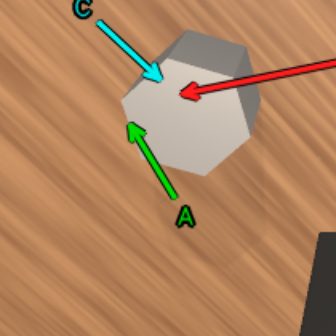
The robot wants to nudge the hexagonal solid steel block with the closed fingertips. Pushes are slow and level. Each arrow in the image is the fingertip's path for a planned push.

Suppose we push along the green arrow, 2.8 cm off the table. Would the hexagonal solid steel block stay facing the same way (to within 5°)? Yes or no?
No
